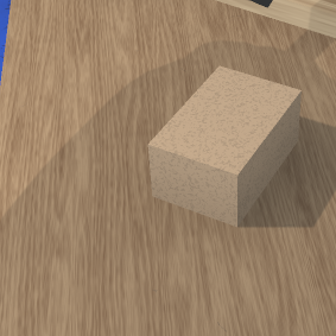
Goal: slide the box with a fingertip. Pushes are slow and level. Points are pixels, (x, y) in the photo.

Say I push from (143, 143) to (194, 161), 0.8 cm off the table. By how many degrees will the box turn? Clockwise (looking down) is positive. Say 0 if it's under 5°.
-18
